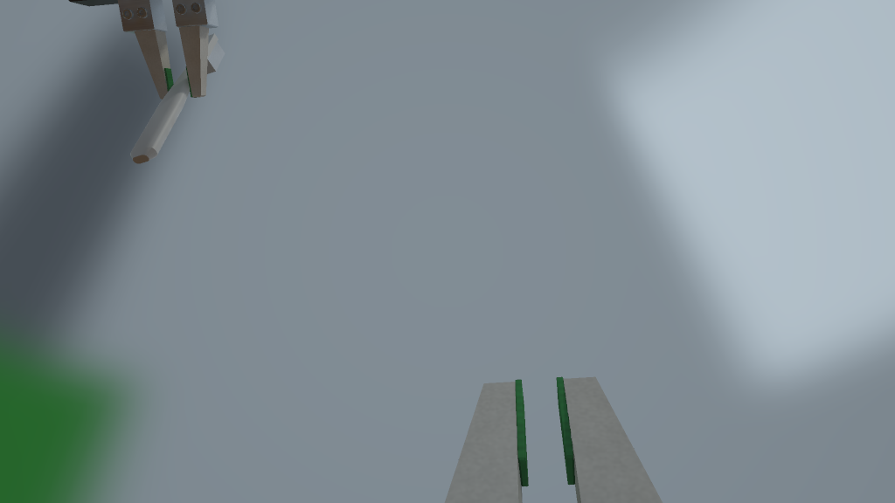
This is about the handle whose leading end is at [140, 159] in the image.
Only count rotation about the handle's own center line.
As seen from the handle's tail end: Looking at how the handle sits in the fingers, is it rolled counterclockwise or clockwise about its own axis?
clockwise
